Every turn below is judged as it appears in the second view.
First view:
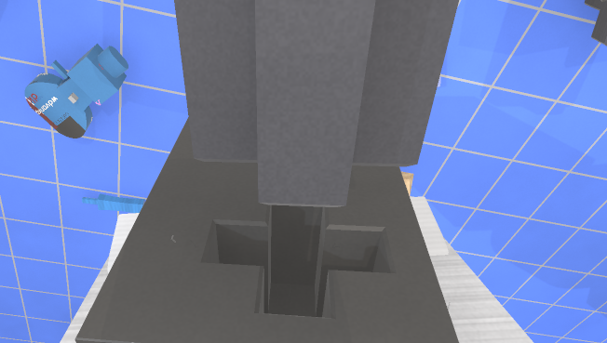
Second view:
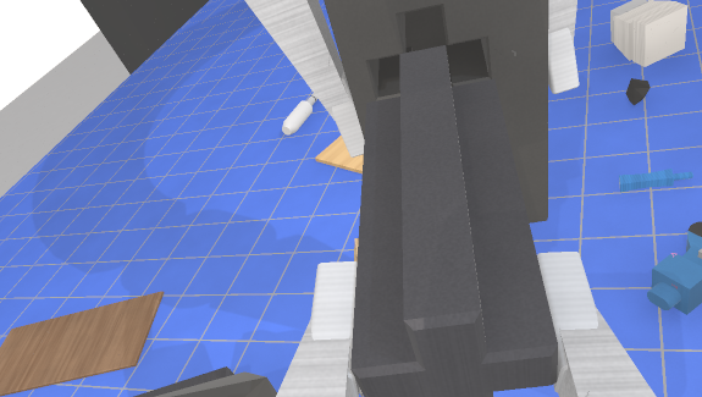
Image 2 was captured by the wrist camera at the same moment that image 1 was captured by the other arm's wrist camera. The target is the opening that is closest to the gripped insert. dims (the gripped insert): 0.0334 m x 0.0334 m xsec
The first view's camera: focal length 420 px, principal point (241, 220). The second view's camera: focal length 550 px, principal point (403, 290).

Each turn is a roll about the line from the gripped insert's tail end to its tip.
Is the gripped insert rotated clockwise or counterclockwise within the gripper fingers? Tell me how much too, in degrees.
8° counterclockwise
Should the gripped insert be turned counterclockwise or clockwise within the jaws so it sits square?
clockwise
